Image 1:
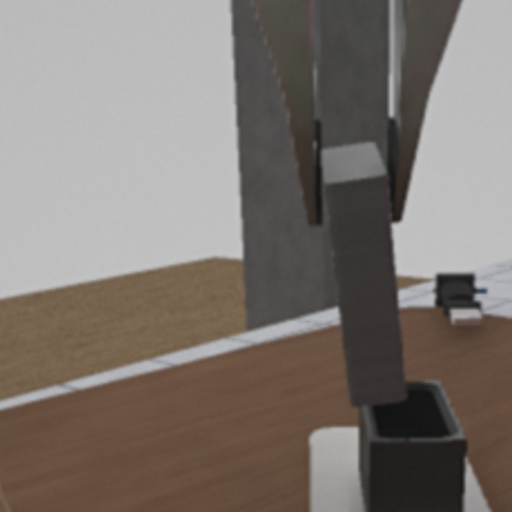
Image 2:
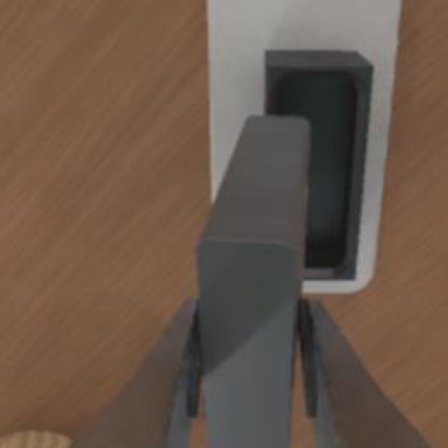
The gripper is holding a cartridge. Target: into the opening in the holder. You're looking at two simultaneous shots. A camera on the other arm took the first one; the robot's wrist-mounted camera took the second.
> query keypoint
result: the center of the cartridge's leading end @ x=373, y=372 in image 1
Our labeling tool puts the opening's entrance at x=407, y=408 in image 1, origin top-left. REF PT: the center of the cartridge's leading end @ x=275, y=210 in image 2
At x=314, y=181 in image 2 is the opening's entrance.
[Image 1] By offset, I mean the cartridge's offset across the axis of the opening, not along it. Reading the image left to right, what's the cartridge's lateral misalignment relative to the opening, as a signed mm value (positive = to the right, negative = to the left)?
-9.9 mm
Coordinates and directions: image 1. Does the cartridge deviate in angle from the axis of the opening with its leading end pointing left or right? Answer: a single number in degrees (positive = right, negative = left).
6
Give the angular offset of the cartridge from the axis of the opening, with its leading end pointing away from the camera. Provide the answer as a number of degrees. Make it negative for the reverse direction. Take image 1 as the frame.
7
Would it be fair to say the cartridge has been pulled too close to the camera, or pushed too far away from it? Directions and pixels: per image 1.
pulled
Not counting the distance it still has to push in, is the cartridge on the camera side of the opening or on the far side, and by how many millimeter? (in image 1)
On the camera side, 4.2 mm.
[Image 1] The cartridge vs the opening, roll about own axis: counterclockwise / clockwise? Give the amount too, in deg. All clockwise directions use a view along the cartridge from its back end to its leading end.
0 degrees
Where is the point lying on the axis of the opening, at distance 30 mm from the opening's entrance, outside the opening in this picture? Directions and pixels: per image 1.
x=410, y=300
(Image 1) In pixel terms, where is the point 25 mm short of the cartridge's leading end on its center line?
x=363, y=281
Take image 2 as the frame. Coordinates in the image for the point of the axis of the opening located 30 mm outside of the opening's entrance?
x=327, y=227
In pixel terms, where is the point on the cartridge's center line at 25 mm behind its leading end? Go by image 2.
x=265, y=266
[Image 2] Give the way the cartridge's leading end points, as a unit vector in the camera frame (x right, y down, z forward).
[0.11, -0.50, 0.86]
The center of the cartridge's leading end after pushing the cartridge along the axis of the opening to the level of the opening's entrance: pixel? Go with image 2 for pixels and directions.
x=274, y=193
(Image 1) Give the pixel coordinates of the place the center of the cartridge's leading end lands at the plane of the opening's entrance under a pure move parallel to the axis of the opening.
x=372, y=412
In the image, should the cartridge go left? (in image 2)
No
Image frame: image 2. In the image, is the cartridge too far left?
Yes
